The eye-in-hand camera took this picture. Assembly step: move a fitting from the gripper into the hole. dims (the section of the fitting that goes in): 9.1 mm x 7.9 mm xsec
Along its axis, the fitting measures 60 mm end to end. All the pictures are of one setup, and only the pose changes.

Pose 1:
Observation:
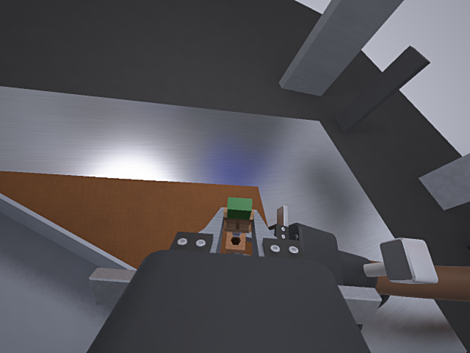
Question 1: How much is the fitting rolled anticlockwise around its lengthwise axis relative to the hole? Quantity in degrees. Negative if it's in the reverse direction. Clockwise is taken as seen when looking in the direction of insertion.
0

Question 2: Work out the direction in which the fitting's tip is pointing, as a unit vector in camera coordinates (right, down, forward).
[-0.04, 0.51, 0.86]

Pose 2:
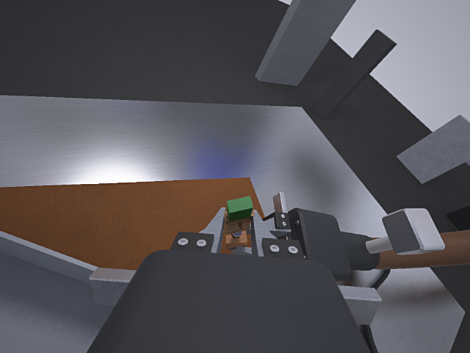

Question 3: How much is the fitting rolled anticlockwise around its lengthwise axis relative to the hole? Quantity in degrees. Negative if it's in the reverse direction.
+11

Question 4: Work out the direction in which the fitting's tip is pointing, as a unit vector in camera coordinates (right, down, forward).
[-0.04, 0.51, 0.86]

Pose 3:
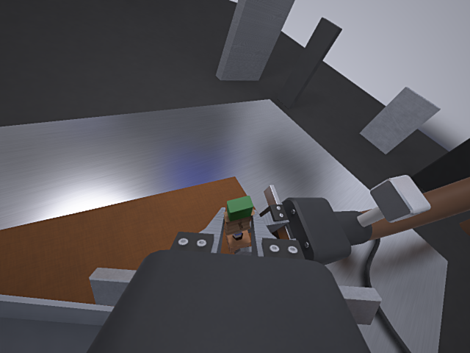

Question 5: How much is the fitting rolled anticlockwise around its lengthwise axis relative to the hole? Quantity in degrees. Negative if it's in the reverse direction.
+1

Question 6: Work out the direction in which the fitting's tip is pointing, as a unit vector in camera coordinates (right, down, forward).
[-0.04, 0.51, 0.86]

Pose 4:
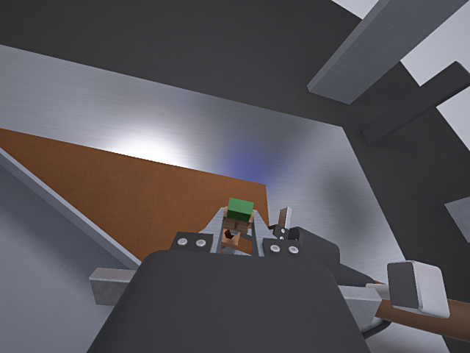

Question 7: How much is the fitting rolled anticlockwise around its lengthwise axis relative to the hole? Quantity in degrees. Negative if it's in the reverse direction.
+1

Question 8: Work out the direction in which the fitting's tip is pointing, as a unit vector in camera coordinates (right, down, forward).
[-0.07, 0.47, 0.88]

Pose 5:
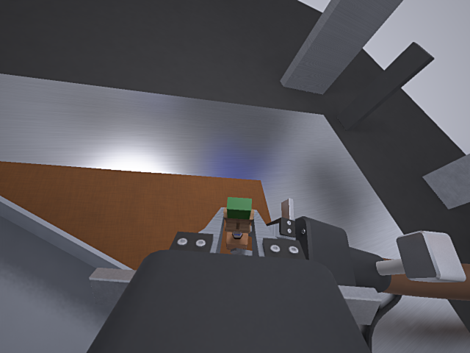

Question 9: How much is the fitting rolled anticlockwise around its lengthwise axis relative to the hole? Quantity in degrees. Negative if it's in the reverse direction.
0

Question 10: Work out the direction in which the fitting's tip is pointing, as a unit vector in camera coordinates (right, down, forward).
[-0.02, 0.52, 0.86]
